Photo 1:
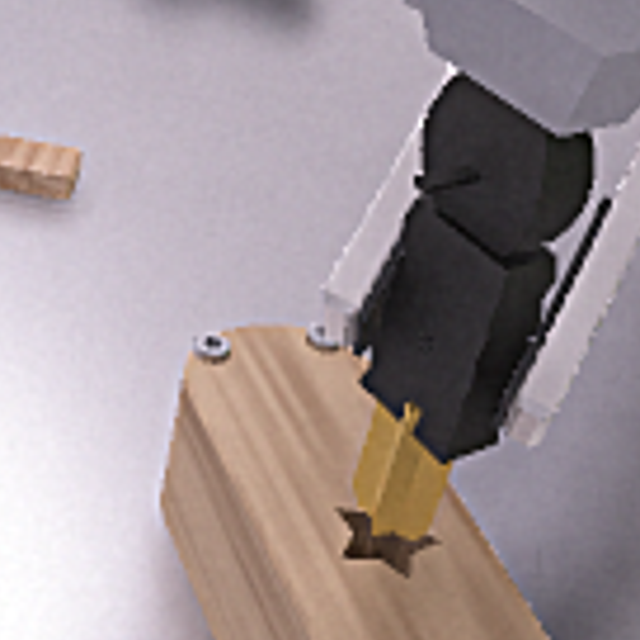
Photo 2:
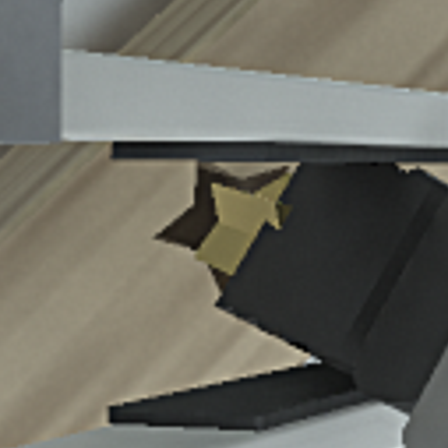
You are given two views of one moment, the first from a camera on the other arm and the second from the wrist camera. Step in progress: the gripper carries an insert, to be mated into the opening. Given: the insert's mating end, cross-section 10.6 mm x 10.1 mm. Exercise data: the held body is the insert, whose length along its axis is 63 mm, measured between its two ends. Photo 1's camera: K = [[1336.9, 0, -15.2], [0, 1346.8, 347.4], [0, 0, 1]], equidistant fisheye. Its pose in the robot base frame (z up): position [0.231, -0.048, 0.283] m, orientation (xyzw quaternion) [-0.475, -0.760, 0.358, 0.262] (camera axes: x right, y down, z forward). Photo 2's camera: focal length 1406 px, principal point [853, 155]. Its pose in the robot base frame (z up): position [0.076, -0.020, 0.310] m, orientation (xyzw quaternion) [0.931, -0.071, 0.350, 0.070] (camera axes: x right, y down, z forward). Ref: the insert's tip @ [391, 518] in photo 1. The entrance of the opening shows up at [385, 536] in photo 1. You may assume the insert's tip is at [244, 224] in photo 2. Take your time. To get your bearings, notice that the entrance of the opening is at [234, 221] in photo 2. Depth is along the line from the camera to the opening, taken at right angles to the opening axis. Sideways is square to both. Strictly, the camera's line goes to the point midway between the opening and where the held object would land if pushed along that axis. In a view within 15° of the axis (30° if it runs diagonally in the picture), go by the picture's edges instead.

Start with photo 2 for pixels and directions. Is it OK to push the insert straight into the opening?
No. Twist the insert 14° clockwise, as seen from its tail end. Then push it straight in.
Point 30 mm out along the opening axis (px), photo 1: [455, 324]
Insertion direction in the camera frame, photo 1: [-0.06, 0.79, 0.61]
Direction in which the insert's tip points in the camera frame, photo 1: [-0.06, 0.80, 0.60]
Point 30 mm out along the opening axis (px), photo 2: [368, 267]
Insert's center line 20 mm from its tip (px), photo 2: [329, 254]
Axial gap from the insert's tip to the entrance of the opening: 2.9 mm
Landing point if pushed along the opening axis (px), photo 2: [234, 221]
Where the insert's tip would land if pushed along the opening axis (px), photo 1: [384, 536]

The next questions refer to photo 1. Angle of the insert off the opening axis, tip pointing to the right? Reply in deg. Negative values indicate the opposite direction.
0
